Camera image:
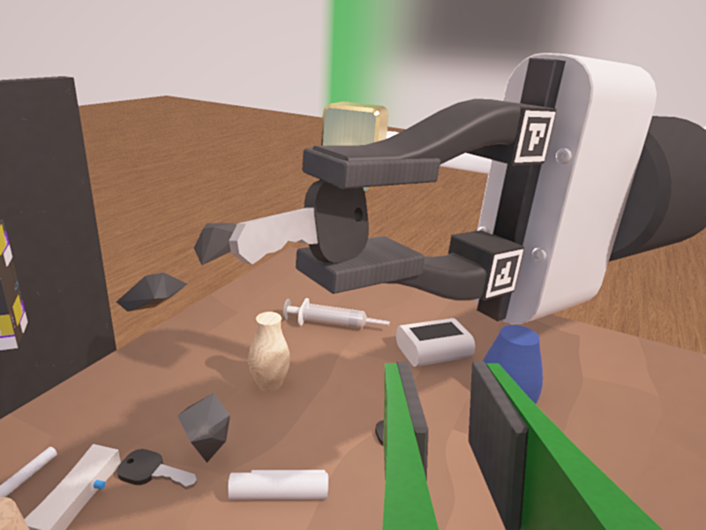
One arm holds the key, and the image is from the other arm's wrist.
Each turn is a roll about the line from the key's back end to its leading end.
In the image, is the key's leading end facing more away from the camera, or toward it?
Toward

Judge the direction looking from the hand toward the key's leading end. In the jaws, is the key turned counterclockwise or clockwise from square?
Clockwise

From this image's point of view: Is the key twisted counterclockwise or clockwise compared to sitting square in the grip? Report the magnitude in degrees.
Counterclockwise, 15 degrees

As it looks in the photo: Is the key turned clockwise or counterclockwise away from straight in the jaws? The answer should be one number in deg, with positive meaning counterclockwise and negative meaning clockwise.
15
